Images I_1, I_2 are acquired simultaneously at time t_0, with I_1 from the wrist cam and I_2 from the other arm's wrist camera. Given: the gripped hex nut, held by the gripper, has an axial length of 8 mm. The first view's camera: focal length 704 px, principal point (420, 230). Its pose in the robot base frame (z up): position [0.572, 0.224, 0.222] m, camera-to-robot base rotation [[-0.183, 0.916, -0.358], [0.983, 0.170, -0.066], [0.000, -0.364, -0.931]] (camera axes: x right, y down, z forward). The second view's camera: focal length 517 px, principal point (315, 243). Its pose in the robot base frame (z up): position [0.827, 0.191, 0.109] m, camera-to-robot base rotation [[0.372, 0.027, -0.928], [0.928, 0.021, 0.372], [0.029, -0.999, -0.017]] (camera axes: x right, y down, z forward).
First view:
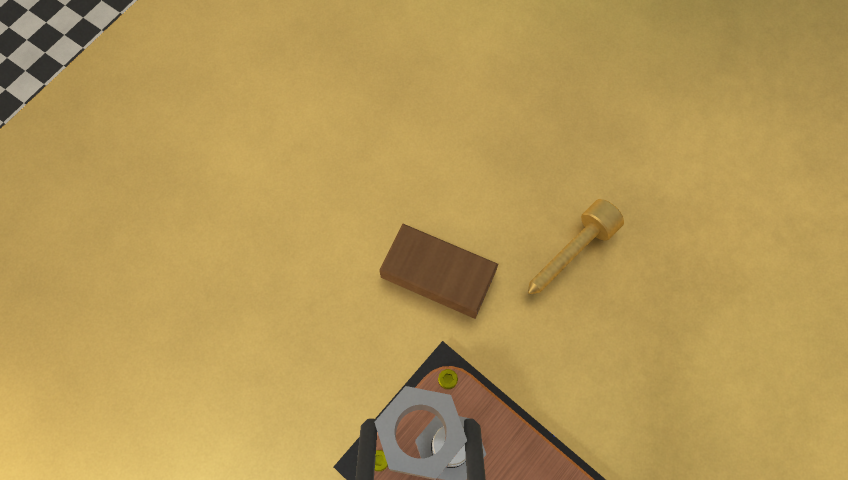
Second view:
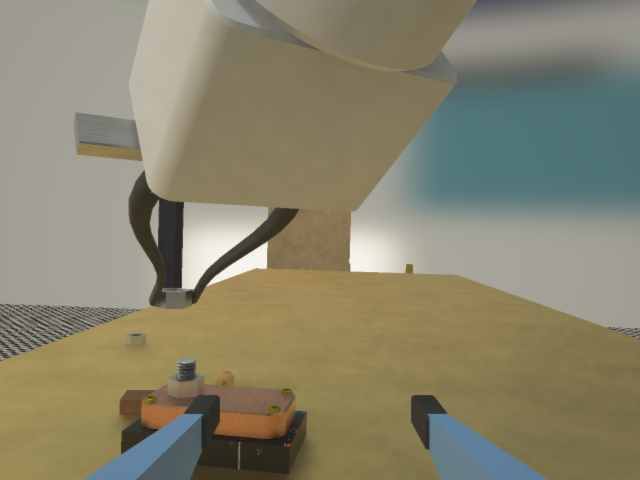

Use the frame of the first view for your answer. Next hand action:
Move the gripped hex nut 7.7 mm right. Then slide it straight on.
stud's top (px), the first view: (452, 444)
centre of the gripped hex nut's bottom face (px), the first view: (420, 435)
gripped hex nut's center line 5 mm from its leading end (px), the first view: (420, 432)
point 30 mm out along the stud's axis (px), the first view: (458, 432)
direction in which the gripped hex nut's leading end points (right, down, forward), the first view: [0.00, 0.36, 0.93]
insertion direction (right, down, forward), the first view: [0.00, 0.36, 0.93]
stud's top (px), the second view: (186, 359)
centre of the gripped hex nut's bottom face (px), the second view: (173, 306)
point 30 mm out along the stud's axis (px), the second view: (188, 301)
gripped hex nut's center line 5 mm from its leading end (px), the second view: (173, 296)
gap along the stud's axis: 27.9 mm
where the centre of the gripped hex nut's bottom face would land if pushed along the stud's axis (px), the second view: (172, 361)
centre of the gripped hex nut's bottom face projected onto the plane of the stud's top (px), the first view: (420, 445)
